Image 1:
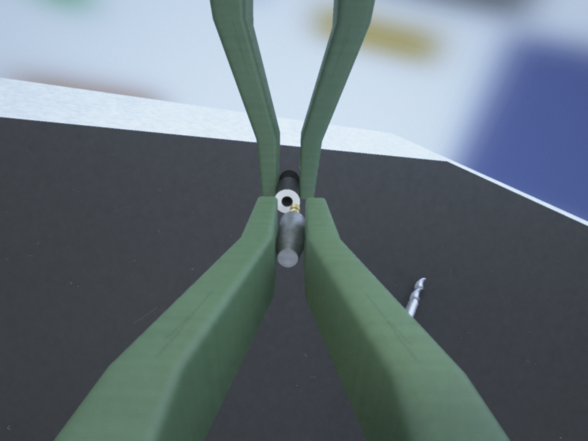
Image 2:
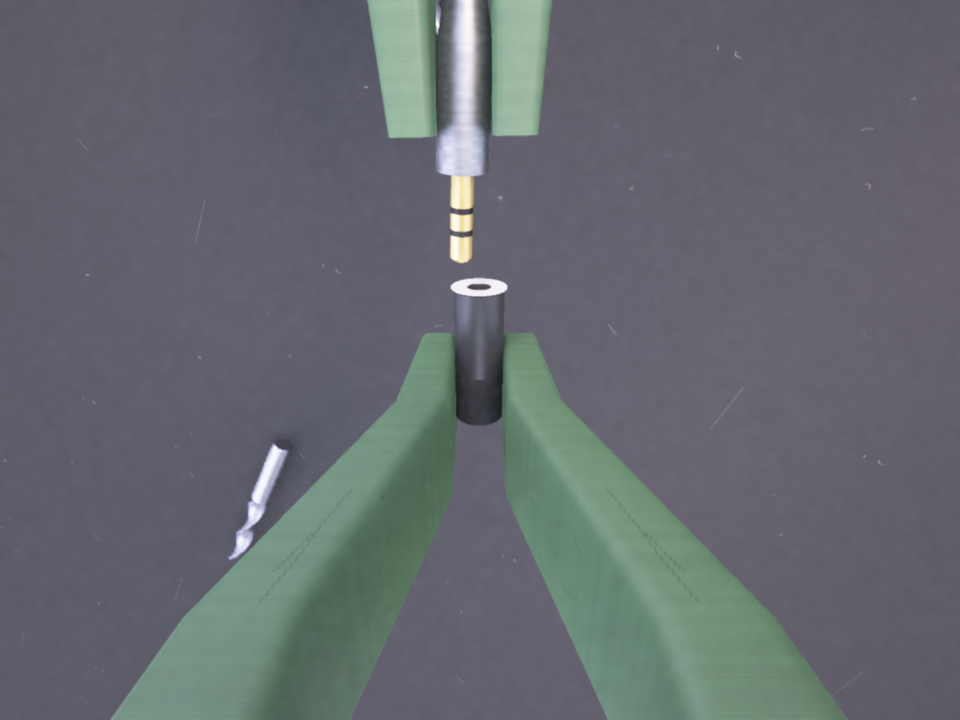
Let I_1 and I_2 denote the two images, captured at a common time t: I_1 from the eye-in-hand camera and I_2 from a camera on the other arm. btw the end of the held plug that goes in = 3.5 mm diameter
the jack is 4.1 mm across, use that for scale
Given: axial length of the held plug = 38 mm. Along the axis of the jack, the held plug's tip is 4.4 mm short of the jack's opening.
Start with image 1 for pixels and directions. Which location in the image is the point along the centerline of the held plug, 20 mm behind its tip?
(291, 230)

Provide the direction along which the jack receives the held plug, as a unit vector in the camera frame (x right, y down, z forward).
[0.02, -0.44, 0.90]

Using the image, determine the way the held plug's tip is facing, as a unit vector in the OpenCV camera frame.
[0.05, -0.37, 0.93]

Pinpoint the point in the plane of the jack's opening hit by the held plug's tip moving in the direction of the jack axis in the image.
(295, 203)

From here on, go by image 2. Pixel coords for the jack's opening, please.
(479, 287)

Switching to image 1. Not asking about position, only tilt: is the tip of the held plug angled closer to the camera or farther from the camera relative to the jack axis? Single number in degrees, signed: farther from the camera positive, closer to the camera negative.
4

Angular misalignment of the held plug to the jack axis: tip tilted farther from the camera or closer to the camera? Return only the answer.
Farther

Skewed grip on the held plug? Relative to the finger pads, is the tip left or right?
Right

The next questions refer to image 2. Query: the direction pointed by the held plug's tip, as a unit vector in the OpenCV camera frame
[-0.03, 0.88, 0.48]

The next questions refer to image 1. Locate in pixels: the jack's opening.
(287, 201)

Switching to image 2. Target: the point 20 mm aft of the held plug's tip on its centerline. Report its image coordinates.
(463, 128)

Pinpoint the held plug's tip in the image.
(460, 259)

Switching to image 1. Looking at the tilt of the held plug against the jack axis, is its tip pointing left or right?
Right

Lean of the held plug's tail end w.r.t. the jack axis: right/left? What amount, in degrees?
2° left

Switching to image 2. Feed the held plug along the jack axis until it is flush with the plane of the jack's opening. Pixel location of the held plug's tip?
(461, 286)

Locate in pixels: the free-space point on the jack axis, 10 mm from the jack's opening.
(479, 225)

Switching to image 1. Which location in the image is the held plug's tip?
(295, 207)

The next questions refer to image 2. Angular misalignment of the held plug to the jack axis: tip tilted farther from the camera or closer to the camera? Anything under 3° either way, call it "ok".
Farther

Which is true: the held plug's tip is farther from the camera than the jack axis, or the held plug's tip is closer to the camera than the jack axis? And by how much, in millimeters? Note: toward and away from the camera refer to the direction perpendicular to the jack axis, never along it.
0.6 mm farther
